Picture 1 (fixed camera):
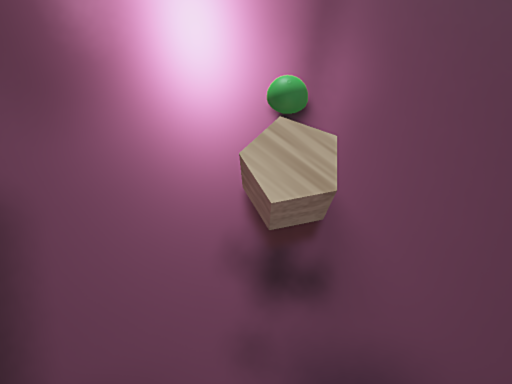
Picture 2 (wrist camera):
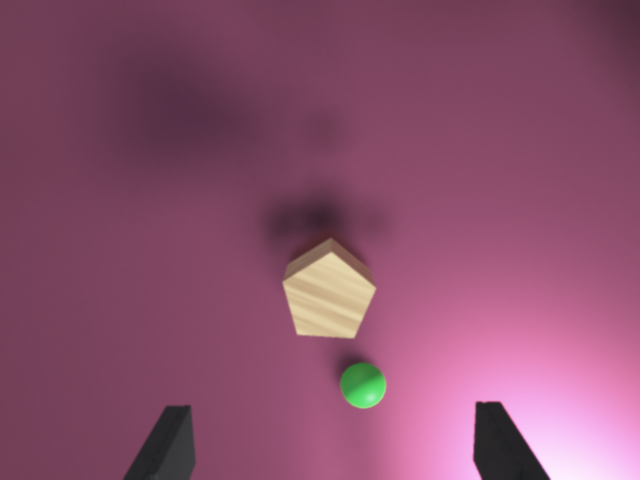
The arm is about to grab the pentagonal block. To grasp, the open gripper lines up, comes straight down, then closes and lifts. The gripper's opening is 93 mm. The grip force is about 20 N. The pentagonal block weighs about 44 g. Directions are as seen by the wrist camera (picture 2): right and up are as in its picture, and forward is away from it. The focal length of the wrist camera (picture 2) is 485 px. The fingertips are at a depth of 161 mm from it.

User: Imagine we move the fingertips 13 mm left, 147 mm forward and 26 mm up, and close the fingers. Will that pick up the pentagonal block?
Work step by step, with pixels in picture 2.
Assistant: Open fingertips: (234, 300) and (380, 297)
Their height above the table: 13 mm
Way in: clear.
The fingers overlap it by 26 mm from their tips.
Width at the pads: 48 mm
Once gripped, the pads press on it about 20° from head-on.
Weight: about 44 g
Center of mass: (328, 289), 8 mm horizontally from the middle of where it's gripped
The pads can hold that.
Answer: Yes
